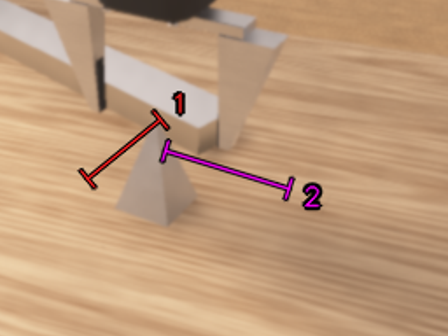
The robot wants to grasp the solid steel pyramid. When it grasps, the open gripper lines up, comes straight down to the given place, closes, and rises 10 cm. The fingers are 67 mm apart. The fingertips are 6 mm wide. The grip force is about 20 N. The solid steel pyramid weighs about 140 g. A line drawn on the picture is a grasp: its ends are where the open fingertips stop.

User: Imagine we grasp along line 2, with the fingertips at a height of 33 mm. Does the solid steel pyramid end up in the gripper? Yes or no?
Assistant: No
